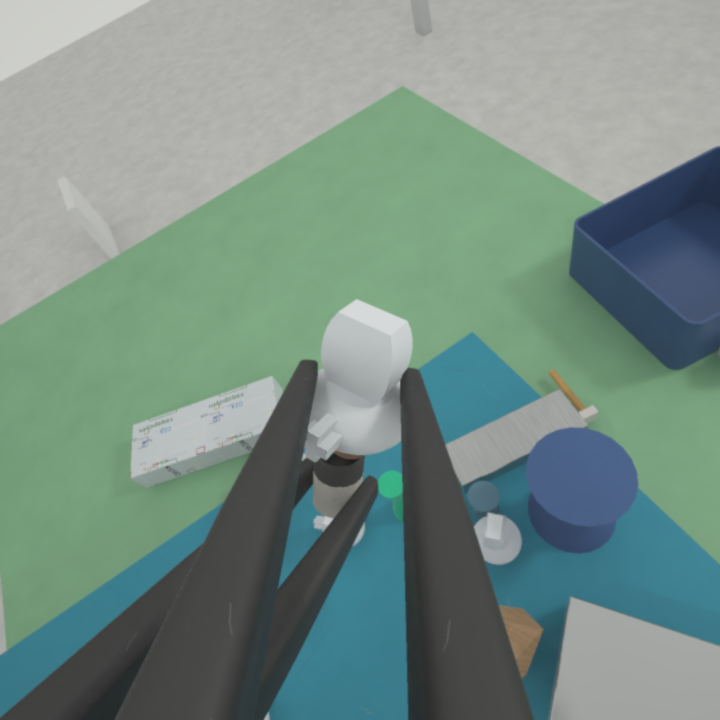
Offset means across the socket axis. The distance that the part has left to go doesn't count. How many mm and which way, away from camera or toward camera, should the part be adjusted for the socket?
7 mm away from the camera.
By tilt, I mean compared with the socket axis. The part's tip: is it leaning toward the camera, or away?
away
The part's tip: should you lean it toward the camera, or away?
toward
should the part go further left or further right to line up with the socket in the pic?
further left
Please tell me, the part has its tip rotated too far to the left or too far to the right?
Too far to the left.
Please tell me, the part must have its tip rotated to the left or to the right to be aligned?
To the right.
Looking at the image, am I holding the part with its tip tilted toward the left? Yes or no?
Yes
